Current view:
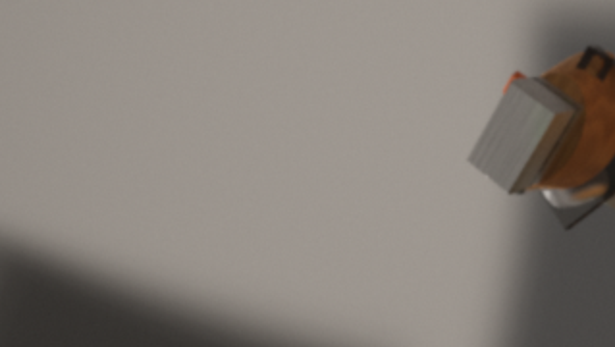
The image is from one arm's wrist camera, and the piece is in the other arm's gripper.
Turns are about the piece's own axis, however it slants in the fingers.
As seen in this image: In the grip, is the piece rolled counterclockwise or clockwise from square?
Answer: counterclockwise
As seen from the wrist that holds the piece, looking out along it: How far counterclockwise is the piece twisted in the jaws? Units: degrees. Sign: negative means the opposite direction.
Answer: -18
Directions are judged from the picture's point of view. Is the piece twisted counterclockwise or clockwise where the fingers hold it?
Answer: counterclockwise
